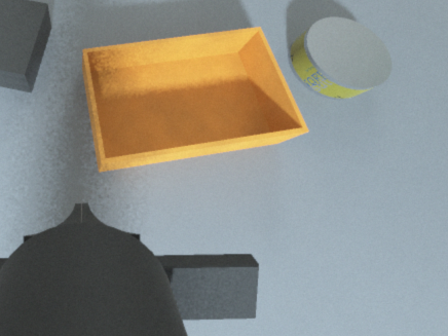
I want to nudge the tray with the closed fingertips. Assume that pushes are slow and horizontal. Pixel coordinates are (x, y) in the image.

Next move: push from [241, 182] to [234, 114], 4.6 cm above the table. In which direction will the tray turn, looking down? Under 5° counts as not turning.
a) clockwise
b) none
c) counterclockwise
c
